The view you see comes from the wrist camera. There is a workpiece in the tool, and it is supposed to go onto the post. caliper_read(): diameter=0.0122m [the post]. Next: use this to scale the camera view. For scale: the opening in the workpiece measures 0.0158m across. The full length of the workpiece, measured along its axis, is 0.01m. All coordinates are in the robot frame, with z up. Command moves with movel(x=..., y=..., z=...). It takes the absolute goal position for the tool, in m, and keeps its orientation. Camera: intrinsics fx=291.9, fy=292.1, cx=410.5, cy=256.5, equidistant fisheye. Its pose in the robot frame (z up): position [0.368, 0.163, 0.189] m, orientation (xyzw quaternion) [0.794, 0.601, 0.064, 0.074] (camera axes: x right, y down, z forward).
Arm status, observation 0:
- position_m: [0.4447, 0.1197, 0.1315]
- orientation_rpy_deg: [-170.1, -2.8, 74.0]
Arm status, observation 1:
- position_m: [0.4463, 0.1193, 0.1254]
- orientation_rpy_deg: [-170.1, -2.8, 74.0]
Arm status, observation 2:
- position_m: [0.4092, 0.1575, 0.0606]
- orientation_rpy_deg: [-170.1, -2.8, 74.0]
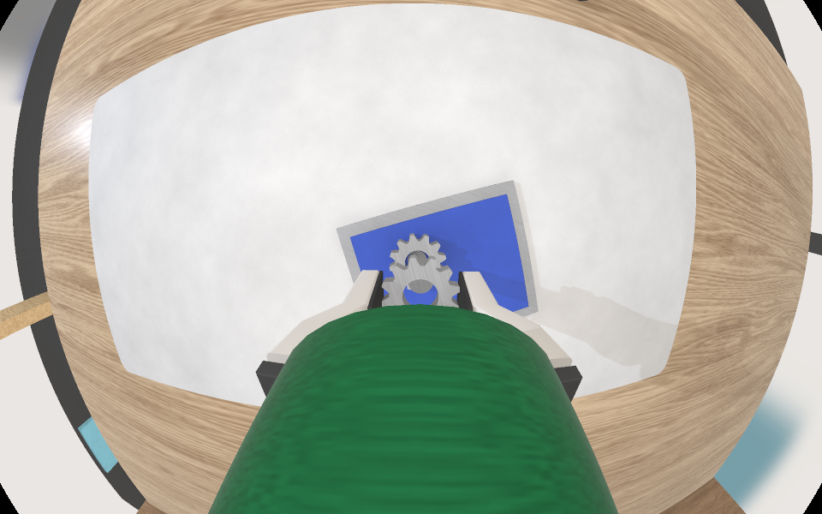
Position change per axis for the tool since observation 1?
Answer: [-0.0371, 0.0382, -0.0648]
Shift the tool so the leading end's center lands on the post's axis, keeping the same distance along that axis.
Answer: movel(x=0.4055, y=0.1588, z=0.0606)
